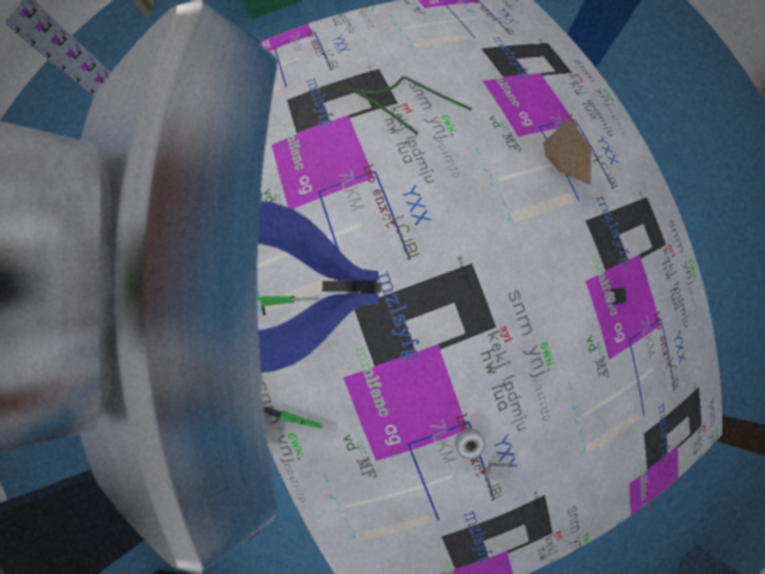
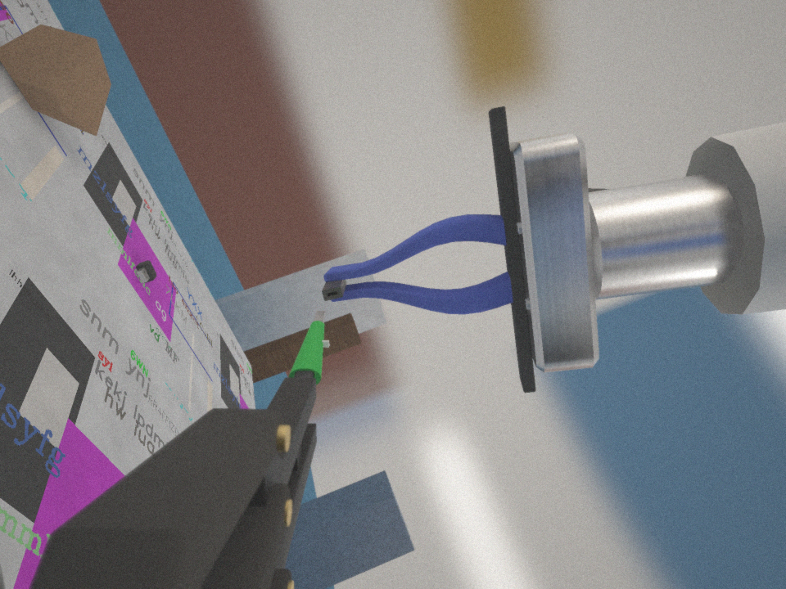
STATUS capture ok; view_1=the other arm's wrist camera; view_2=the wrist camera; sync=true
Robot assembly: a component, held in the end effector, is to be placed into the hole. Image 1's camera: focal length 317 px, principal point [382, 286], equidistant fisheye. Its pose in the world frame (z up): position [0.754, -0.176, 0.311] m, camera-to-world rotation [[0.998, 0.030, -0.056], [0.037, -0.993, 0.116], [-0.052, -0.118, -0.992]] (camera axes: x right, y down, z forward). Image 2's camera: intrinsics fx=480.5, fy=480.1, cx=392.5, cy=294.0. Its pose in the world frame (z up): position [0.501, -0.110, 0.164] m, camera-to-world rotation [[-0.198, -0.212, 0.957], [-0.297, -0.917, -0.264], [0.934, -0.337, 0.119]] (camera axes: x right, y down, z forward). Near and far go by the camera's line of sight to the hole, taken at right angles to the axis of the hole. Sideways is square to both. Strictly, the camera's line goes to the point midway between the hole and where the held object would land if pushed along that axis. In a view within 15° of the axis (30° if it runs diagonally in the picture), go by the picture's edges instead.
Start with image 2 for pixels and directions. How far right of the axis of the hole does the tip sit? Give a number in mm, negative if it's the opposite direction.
-2

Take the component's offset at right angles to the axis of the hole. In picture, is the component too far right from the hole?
No

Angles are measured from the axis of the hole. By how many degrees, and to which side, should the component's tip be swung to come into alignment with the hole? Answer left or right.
3.0 degrees, right

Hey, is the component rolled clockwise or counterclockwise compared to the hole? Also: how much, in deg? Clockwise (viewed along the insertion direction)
15.1° clockwise

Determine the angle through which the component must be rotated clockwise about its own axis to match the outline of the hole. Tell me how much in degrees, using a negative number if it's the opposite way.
-15.1

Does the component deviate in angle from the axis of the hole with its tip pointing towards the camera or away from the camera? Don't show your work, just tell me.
Towards

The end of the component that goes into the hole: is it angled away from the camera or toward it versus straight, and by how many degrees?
Toward the camera, 3.5°

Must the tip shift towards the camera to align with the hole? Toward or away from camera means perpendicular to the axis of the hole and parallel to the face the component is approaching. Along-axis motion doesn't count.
Yes

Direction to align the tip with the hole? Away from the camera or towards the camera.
Towards
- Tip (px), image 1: [318, 297]
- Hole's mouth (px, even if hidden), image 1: [325, 286]
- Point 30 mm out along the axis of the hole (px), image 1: [273, 286]
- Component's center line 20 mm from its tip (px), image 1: [284, 299]
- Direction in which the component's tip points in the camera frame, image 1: [0.97, -0.07, -0.22]
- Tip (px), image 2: [320, 312]
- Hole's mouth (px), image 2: [332, 293]
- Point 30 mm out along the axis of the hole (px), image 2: [325, 313]
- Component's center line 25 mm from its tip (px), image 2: [315, 335]
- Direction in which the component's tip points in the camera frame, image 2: [-0.05, -0.34, 0.94]
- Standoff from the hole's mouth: 7 mm
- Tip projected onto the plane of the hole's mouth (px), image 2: [322, 307]
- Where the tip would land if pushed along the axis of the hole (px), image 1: [330, 298]

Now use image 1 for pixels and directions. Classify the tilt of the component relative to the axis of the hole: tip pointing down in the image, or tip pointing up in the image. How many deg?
4.5° up

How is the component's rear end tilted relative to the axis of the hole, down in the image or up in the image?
Down
